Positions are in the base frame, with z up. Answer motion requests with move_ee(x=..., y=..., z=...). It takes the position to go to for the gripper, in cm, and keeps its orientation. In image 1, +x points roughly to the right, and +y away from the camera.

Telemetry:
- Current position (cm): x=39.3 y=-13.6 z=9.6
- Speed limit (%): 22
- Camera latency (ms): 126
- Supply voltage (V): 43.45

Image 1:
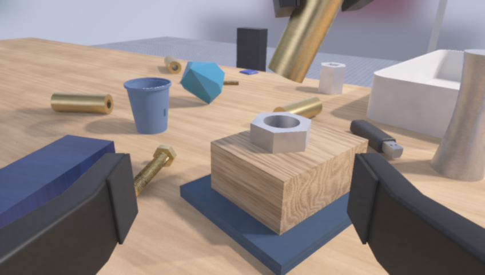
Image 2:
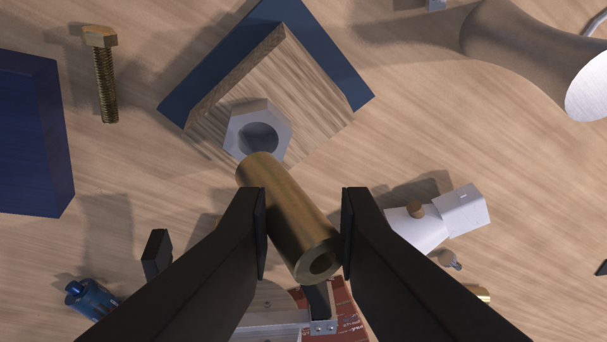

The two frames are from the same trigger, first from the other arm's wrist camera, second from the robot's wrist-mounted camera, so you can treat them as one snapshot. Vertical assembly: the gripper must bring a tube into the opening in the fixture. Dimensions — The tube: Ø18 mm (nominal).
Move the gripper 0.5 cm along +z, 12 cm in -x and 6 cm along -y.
move_ee(x=27.3, y=-19.6, z=10.1)
